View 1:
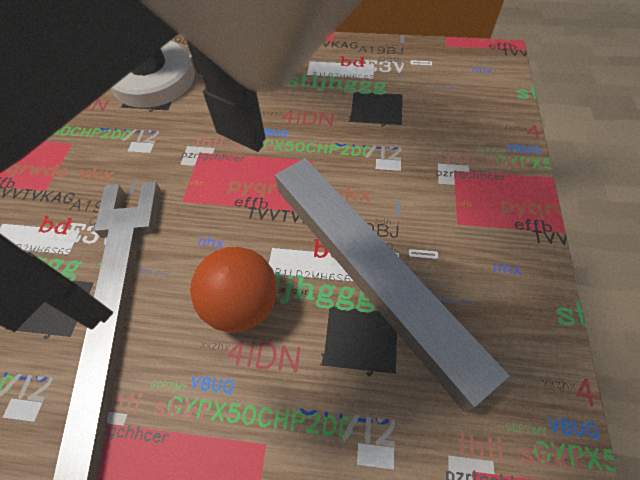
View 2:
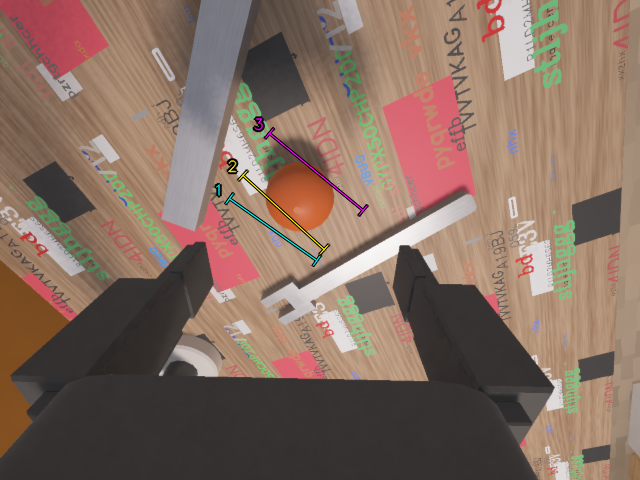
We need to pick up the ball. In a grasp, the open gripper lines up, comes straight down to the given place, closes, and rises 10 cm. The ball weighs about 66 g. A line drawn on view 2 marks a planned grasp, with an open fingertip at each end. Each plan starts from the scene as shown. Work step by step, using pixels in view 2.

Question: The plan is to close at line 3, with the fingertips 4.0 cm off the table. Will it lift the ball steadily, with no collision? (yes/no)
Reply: Open fingertips: (269, 133) and (363, 210)
Way in: clear.
The fingers overlap it by 1.4 cm from their tips.
They meet a corner or a slope.
That's too steep for friction to hold.
Answer: no

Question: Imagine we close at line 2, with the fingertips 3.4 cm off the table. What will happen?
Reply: Open fingertips: (242, 175) and (324, 249)
Way in: clear.
The fingers overlap it by 2.4 cm from their tips.
Width at the pads: 5.5 cm
Once gripped, the pads press on it about 15° from head-on.
Weight: about 66 g
Center of mass: (300, 197), 1.8 cm horizontally from the middle of where it's gripped
The pads can hold that.
Answer: It's held firmly, and lifts cleanly.
